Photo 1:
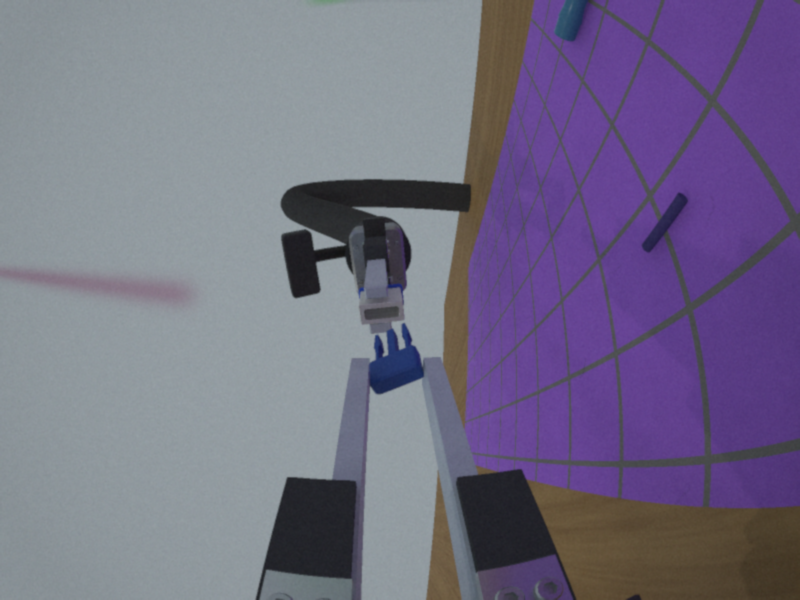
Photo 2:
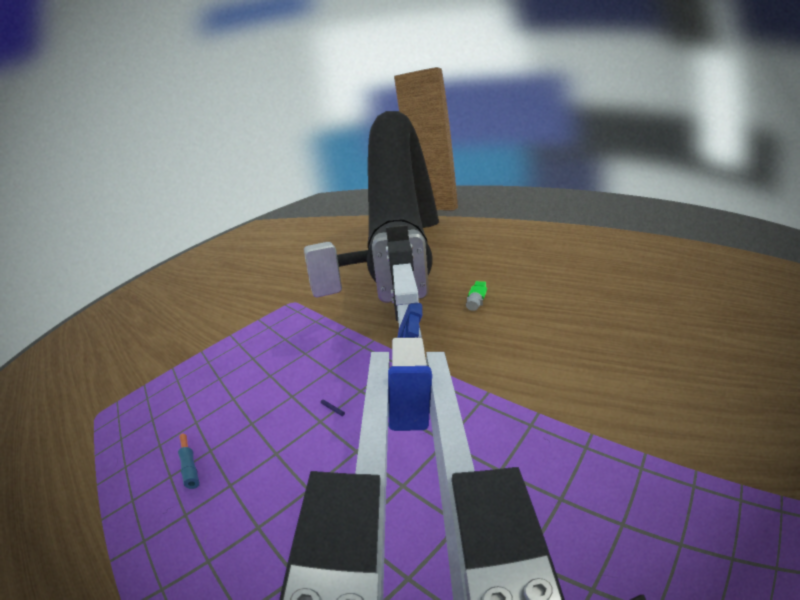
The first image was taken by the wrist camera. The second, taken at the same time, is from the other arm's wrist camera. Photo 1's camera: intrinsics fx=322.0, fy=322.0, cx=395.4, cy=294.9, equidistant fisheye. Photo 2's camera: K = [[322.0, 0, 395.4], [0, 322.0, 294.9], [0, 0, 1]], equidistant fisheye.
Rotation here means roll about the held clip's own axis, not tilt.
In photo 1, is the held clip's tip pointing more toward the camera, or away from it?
away
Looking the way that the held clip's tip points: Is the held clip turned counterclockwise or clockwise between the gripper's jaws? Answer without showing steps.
counterclockwise
